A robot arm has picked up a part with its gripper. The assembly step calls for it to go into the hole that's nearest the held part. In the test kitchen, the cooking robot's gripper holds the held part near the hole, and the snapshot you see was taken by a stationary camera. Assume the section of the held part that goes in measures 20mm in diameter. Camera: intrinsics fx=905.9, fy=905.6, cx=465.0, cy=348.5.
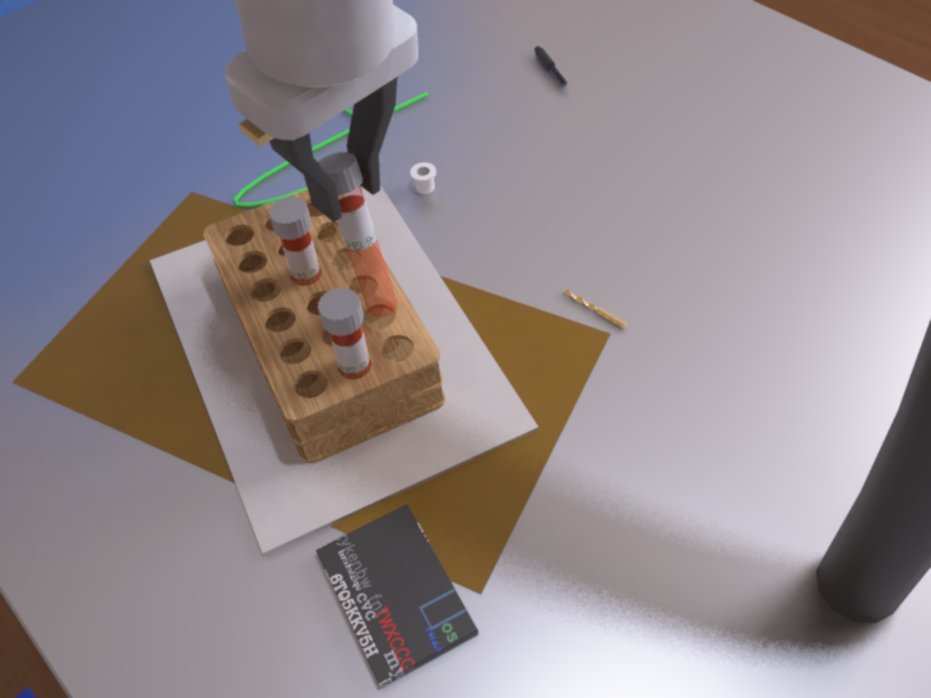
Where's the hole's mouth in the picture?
x=379, y=316
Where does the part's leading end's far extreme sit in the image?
x=382, y=300
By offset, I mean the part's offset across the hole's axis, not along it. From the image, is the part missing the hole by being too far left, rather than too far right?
No
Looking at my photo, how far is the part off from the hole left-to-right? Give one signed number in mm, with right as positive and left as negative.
+3.7 mm
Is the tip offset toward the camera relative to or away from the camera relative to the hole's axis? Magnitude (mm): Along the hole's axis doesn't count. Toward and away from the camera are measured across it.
away, 2.7 mm
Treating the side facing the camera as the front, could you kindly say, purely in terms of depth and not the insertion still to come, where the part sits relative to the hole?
Behind it
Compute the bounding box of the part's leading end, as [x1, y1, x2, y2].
[370, 300, 396, 317]
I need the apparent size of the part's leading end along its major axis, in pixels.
27 px
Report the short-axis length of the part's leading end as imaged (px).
16 px
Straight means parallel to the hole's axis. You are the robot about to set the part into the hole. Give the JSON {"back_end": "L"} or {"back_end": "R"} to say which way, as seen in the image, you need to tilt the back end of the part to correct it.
{"back_end": "R"}
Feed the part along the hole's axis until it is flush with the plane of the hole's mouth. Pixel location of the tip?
x=384, y=312
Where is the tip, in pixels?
x=383, y=308
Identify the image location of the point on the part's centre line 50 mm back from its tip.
x=363, y=248
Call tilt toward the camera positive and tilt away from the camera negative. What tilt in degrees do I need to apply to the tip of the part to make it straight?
-13.0°
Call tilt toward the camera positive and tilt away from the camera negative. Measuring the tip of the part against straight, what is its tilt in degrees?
+13.0°
